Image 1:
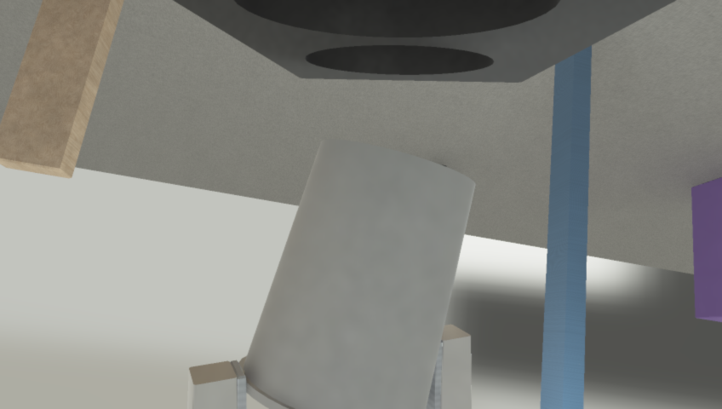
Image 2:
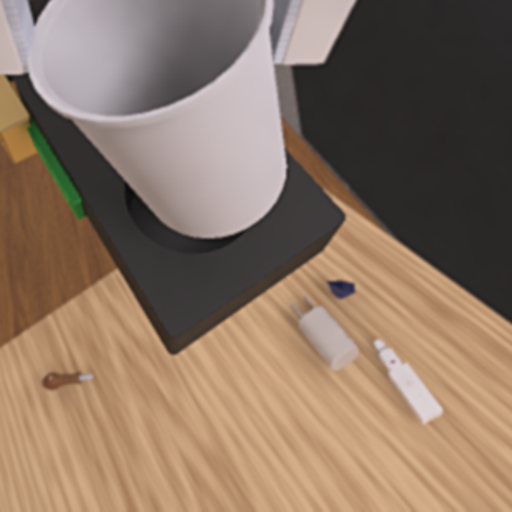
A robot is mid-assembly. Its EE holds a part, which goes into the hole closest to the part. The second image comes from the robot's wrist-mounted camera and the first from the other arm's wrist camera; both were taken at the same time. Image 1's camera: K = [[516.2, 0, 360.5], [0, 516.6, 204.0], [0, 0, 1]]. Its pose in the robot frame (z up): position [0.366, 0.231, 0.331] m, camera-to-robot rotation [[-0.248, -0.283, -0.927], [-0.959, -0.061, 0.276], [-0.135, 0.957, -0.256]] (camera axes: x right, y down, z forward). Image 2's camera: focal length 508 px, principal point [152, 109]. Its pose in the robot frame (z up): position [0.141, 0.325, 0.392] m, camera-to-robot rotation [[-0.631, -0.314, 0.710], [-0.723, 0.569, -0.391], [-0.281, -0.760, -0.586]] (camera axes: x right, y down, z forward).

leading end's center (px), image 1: [397, 164]
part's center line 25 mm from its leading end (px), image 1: [372, 251]
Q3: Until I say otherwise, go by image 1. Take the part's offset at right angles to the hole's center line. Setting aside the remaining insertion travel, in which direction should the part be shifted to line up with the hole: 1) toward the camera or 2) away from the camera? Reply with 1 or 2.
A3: 1
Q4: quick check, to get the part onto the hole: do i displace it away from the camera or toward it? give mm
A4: toward the camera, 8.3 mm
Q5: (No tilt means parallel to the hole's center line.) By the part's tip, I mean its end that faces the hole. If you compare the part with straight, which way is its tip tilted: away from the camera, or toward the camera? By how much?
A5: Away from the camera, 11 degrees
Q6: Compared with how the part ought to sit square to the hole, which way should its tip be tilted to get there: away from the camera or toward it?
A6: Toward it
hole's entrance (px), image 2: [191, 188]
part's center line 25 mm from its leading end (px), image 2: [191, 123]
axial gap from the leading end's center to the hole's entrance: 26.4 mm
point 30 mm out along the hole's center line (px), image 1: [394, 179]
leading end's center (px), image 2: [212, 169]
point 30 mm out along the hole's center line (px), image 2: [195, 144]
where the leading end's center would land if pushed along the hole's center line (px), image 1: [400, 67]
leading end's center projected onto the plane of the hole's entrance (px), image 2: [206, 205]
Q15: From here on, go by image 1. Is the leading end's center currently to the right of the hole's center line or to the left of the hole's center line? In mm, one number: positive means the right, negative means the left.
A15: 0.7
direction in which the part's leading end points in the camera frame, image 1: [0.28, -0.96, 0.05]
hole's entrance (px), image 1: [398, 62]
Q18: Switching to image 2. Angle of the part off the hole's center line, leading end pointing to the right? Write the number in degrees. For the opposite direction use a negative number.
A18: 17
